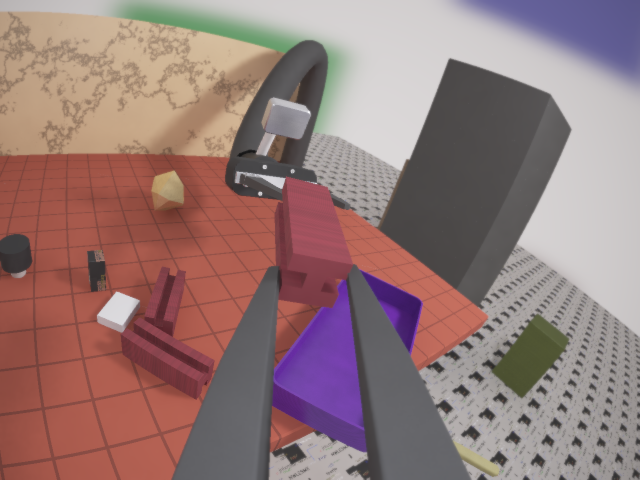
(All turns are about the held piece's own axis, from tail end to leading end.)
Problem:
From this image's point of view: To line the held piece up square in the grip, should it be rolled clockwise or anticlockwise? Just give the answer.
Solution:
Anticlockwise
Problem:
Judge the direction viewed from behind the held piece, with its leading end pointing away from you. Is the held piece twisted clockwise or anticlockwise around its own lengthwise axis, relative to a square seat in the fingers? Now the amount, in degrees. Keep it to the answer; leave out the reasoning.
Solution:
Clockwise, 19.0°
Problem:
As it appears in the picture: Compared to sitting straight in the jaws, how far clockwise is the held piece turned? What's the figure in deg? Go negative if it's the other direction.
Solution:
19.0
